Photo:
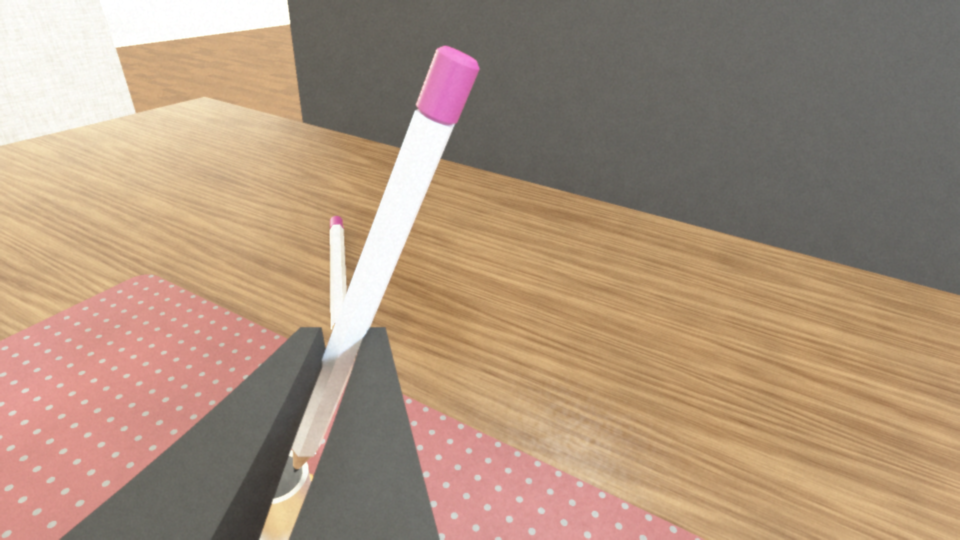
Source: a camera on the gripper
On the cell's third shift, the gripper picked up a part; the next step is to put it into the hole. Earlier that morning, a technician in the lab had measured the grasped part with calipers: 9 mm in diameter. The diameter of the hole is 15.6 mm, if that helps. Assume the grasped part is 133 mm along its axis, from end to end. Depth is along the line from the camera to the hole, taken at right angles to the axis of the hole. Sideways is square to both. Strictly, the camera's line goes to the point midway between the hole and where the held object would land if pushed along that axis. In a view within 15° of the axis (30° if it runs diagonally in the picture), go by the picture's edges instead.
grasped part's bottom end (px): (295, 471)
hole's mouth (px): (276, 475)
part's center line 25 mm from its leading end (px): (315, 419)
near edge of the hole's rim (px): (280, 496)
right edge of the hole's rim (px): (301, 466)
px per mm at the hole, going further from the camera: 2.6
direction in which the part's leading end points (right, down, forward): [-0.41, 0.79, 0.45]
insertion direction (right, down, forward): [-0.06, 0.83, 0.55]
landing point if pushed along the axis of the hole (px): (295, 473)
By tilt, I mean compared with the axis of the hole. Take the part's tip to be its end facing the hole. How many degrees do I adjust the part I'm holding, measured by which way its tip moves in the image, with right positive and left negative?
20°
